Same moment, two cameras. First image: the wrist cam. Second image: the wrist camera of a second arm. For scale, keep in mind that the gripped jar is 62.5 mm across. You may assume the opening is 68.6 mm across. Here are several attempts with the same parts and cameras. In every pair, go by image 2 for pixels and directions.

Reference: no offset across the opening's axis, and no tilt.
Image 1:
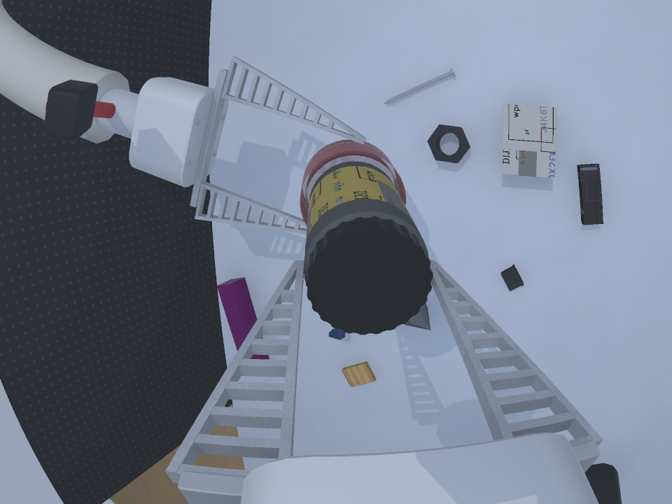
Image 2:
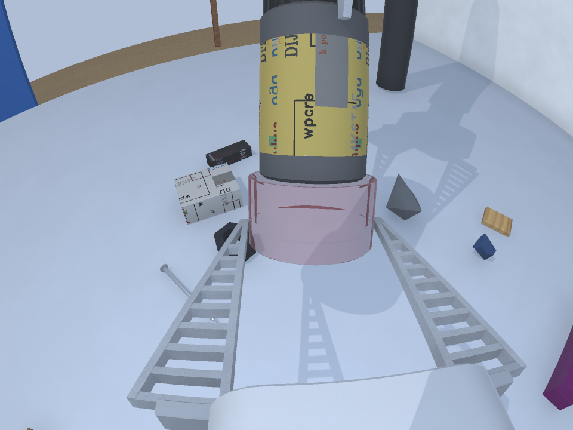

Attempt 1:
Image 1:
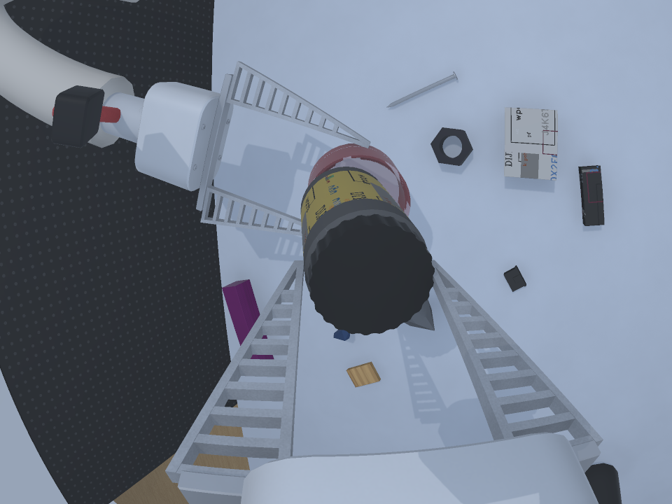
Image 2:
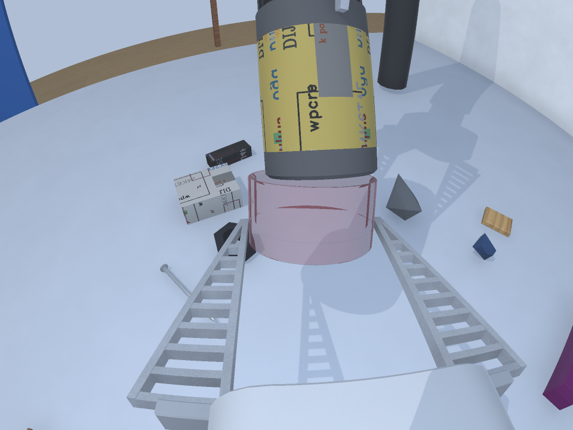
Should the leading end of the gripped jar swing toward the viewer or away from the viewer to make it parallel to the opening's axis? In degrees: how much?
3° away
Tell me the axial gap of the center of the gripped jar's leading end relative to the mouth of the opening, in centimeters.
0.3

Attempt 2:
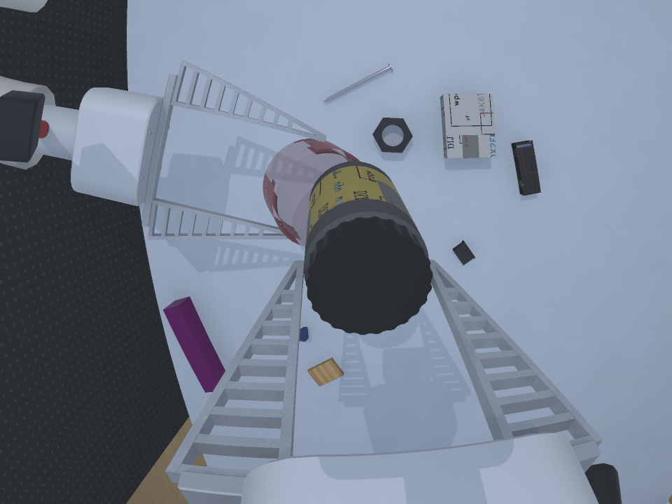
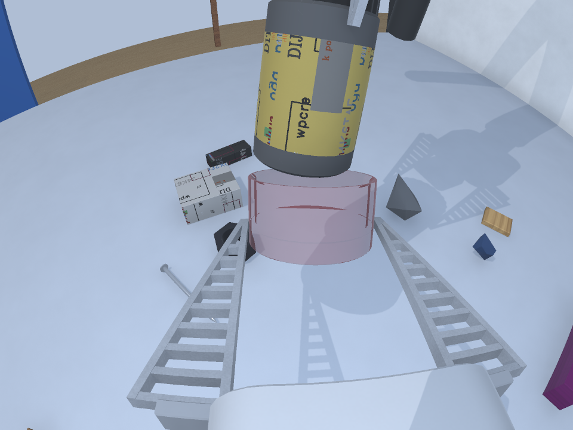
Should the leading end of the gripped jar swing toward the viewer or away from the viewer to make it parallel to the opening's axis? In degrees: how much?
16° toward
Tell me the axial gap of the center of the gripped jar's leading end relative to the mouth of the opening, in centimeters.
0.9

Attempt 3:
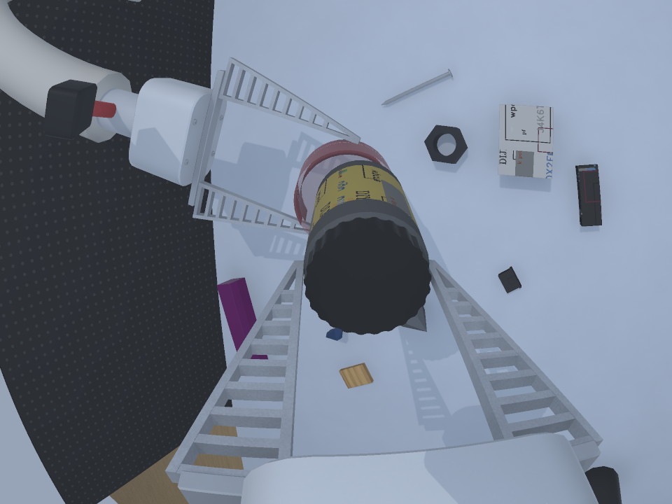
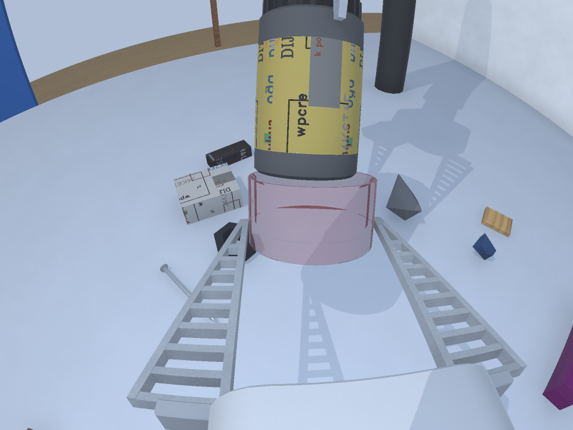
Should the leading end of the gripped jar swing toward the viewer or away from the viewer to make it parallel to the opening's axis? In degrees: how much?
1° toward
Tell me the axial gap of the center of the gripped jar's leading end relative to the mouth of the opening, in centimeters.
0.1

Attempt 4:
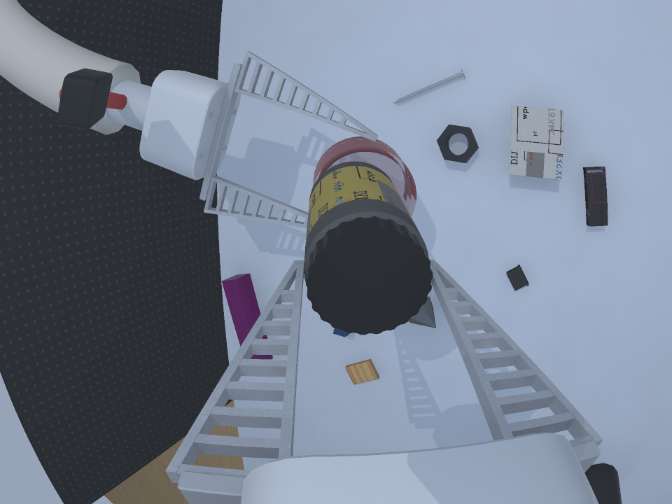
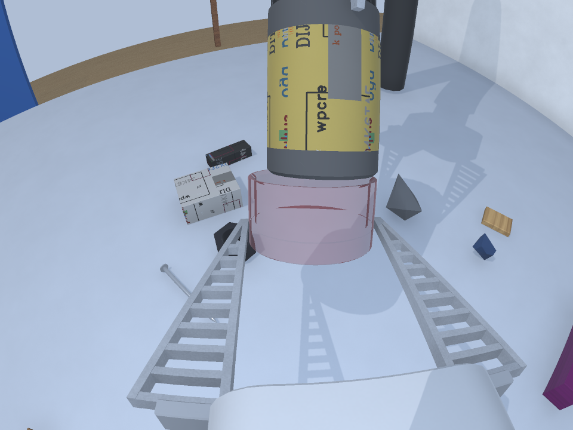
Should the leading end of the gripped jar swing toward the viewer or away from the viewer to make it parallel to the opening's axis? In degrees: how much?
0°
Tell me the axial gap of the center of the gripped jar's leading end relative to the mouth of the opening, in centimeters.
0.3

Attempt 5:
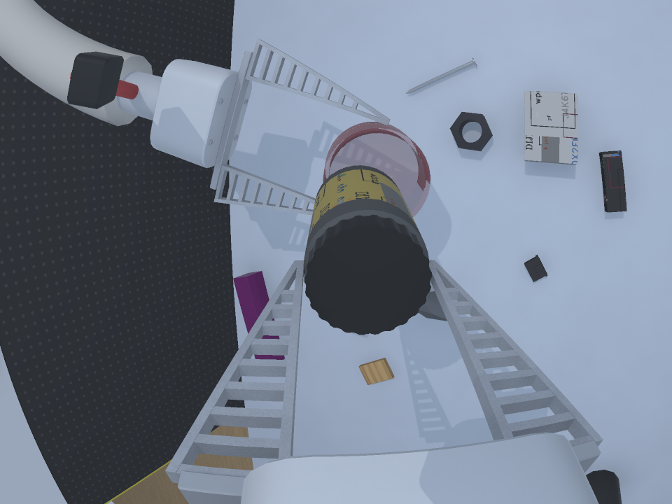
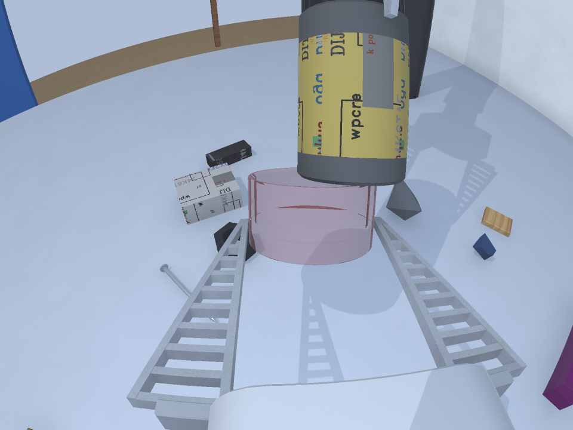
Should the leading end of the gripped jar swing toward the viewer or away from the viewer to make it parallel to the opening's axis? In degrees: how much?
0°
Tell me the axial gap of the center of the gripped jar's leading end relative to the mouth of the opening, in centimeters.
0.1
